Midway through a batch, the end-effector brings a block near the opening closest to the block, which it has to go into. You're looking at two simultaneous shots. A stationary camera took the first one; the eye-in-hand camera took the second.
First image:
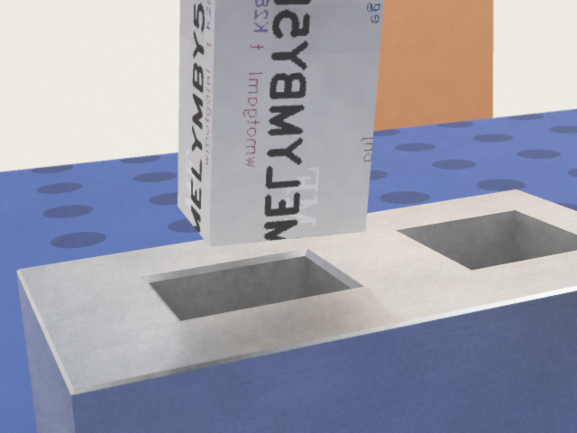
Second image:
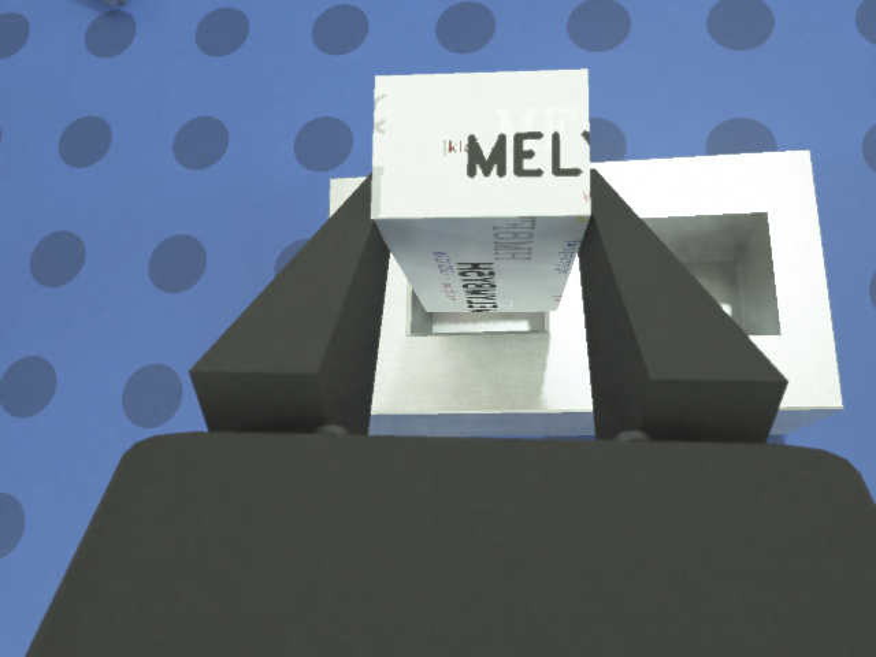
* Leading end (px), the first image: [269, 219]
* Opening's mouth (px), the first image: [249, 281]
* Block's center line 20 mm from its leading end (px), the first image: [273, 137]
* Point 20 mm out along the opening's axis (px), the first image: [243, 200]
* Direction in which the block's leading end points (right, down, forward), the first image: [-0.05, 0.94, 0.34]
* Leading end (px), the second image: [491, 267]
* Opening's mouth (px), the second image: [476, 283]
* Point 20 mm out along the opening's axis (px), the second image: [469, 261]
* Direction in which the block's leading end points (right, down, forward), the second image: [0.09, 0.16, 0.98]
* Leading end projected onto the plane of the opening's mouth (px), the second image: [495, 283]
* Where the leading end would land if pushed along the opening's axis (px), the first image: [272, 277]
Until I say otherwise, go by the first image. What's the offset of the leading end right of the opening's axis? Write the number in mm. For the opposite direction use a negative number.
5.7
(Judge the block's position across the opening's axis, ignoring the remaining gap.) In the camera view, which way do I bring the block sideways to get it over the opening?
To the left
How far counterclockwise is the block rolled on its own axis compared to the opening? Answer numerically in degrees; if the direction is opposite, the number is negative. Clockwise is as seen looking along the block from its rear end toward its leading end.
-1
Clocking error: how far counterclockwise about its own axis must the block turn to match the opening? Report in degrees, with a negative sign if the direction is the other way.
1
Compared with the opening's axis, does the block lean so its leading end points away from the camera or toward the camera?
Away
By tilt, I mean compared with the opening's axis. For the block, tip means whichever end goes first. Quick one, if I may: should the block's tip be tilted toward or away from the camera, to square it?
Toward
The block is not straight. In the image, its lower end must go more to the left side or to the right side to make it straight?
right
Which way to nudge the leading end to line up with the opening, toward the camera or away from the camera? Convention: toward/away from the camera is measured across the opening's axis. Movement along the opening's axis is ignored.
Toward
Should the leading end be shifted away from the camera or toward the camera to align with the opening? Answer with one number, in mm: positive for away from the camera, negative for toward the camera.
-1.8
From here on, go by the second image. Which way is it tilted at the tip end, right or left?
left
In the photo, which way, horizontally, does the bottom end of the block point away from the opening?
Left
